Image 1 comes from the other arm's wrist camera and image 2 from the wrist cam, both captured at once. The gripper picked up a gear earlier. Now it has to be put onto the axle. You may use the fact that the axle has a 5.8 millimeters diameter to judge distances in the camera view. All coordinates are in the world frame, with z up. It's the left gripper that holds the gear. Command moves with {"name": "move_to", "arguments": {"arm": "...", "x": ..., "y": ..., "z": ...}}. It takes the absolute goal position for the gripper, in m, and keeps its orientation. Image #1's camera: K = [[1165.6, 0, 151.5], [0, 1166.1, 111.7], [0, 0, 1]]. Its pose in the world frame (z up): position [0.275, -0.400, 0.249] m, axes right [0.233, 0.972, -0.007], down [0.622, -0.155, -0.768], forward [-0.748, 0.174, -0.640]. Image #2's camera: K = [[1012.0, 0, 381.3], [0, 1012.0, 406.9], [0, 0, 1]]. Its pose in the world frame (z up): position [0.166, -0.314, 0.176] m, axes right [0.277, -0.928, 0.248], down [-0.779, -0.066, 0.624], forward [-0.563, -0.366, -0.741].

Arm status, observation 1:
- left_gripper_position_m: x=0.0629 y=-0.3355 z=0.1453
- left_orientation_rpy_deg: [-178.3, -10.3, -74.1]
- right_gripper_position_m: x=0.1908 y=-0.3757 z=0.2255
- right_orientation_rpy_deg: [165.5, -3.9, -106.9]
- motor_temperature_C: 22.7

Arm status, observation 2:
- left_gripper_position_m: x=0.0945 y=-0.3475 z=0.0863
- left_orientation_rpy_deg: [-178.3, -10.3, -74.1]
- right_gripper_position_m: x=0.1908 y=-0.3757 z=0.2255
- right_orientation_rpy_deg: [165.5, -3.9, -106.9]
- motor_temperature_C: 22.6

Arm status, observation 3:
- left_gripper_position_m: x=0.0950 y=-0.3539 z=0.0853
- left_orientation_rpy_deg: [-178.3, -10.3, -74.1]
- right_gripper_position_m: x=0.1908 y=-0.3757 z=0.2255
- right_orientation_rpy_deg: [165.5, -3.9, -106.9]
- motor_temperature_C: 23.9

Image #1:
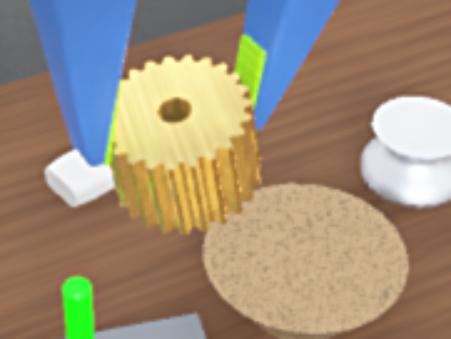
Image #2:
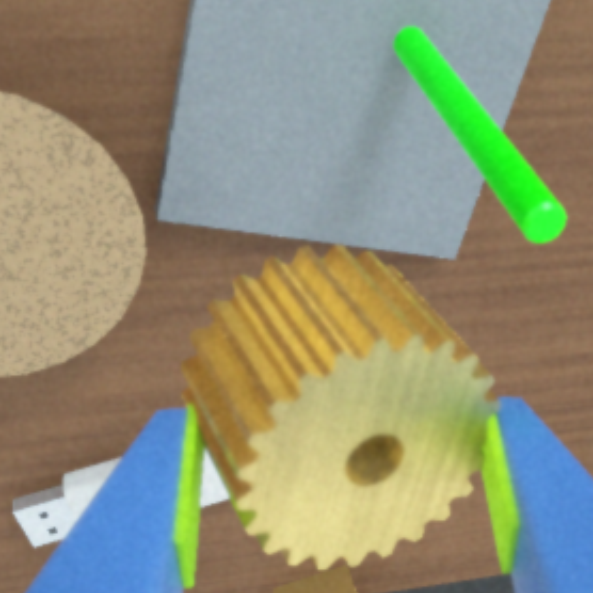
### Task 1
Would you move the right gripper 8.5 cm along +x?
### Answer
{"name": "move_to", "arguments": {"arm": "right", "x": 0.2758, "y": -0.3757, "z": 0.2255}}
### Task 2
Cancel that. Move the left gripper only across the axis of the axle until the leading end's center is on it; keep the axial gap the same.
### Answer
{"name": "move_to", "arguments": {"arm": "left", "x": 0.1150, "y": -0.3824, "z": 0.0853}}
